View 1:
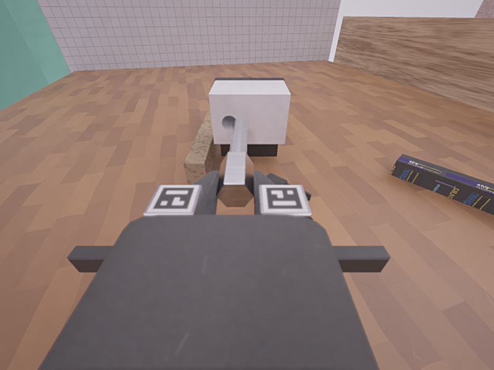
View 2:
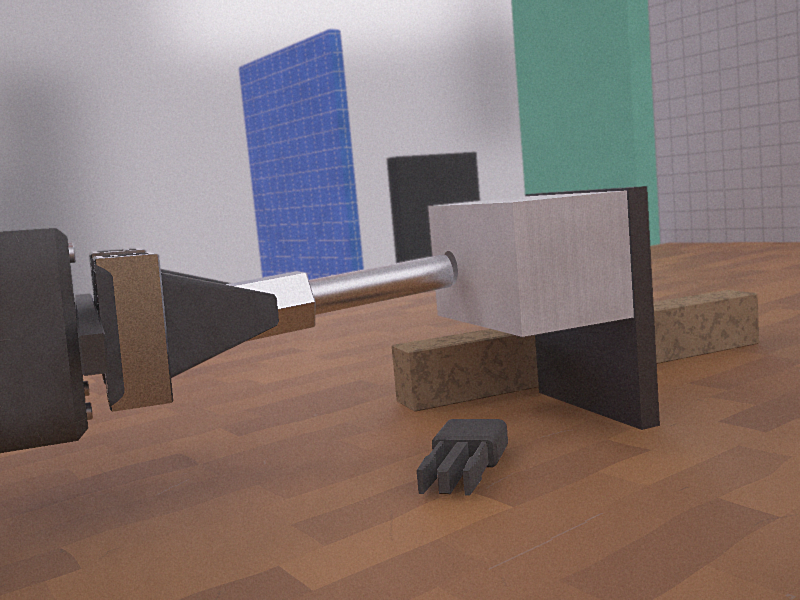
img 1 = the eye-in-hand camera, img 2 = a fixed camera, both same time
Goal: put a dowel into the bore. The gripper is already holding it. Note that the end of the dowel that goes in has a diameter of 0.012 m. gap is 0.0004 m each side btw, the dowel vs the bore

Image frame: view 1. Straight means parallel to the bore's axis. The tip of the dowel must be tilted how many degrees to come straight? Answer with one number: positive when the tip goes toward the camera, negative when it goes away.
-3.3°

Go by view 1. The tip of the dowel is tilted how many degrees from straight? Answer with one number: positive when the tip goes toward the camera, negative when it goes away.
+3.3°

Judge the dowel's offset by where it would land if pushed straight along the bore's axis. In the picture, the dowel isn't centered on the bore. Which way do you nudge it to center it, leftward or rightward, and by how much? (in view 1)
Leftward, 9 mm

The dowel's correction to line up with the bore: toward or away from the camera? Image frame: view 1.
Away

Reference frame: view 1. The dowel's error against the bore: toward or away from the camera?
Toward
